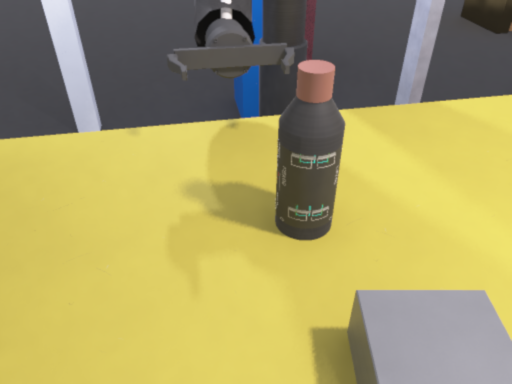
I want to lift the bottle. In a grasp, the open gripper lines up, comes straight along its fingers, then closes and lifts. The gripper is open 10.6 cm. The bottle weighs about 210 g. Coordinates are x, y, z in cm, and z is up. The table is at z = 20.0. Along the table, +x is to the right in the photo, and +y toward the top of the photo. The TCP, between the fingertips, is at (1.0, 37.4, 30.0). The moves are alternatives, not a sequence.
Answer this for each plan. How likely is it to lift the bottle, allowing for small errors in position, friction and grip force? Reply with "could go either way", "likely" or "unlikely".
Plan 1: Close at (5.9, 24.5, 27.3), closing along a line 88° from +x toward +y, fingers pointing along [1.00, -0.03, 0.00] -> unlikely
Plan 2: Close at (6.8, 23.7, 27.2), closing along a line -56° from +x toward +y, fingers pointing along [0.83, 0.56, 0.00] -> could go either way
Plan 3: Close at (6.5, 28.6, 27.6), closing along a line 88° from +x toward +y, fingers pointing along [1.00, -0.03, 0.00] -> unlikely
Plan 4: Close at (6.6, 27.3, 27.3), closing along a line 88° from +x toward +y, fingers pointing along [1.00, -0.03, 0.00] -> unlikely
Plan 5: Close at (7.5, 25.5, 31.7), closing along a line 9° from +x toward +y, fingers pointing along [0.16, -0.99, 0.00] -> unlikely
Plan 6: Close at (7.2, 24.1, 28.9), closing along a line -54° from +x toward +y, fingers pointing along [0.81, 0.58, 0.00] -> likely
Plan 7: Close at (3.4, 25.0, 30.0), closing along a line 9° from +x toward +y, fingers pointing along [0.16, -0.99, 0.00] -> unlikely
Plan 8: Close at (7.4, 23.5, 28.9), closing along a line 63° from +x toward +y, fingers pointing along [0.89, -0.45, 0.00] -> likely
